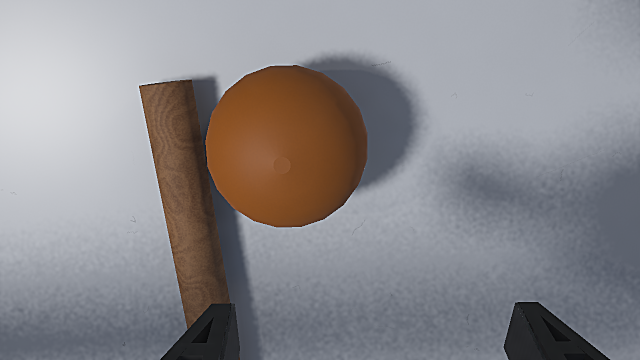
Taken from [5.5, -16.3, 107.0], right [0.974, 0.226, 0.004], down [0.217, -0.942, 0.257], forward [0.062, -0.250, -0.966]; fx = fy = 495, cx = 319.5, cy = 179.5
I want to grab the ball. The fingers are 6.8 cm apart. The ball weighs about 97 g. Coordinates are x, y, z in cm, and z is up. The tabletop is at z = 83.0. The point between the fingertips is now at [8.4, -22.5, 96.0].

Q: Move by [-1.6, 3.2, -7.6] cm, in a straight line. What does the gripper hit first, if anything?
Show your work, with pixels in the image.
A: Path of the gripper's tip: [373, 325] to [332, 137]
Height above the table: 13.0 cm to 5.4 cm
After 7.2 cm, a finger hits the ball at [242, 175].
Answer: The ball
